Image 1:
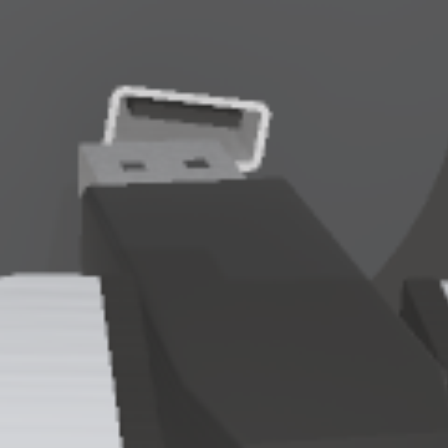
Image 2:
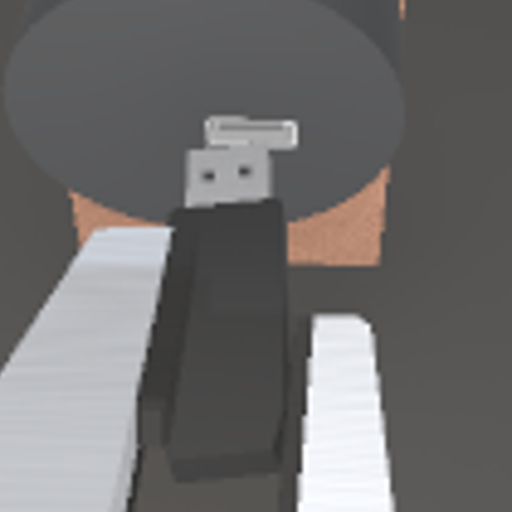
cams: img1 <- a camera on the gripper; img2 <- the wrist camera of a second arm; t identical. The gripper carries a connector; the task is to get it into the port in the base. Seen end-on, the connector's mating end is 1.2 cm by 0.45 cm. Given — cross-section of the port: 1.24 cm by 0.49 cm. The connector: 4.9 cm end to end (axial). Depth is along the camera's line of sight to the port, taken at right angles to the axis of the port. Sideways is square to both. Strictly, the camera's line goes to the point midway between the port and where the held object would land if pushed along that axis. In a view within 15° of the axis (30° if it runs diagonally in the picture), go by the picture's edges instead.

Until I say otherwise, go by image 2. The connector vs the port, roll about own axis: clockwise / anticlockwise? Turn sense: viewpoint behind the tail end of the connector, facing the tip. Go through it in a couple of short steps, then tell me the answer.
Across its tip, its midline runs from (190,158) to (268,150)
Matched to the port, that would run from (190,155) to (268,154)
So it's rolled about 7° anticlockwise
=> Anticlockwise
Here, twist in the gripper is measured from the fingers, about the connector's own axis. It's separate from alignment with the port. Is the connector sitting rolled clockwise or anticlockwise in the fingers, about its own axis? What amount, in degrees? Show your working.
Across its tip, its midline runs from (190,158) to (268,150)
Square in the fingers, that would run from (190,158) to (268,150)
So it's rolled about 0°
=> 0°
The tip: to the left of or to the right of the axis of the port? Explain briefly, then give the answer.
Tip at (229,154), port at (251,133)
Gap along the axis ≈ 2.1 mm
Pushed straight in, it lands at (230,143)
Its miss has a component of 19.7 px to the left
Scale that way ≈ 6.52 px/mm
Offset = 19.7 / 6.52 = 3.0 mm
=> Left
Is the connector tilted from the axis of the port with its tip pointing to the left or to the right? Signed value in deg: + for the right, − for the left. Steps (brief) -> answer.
Tip at (229,154)
30 mm back along its center line: (226,326)
If it were straight, that would be at (211,335)
The difference has a component of 14.4 px to the right
At about 7.52 px/mm, that's 14.4 / 7.52 = 1.9 mm
Its tail end leans asin(1.9 / 30) = 4° that way, so its tip points to the left
=> -4
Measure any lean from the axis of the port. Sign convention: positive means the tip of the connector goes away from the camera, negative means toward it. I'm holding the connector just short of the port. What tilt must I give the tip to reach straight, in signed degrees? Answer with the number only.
-5
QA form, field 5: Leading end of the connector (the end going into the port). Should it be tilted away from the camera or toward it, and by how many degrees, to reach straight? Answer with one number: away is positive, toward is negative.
-5°
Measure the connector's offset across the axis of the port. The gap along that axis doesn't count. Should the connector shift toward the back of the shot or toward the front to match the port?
Toward the front
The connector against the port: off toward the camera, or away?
away
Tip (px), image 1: (147,166)
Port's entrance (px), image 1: (186,129)
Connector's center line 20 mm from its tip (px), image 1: (210,265)
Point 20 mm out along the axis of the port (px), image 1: (233,238)
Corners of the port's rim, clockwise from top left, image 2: (210,121), (292,124), (291,144), (211,141)
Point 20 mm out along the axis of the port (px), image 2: (241,246)
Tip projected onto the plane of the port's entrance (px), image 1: (144,155)
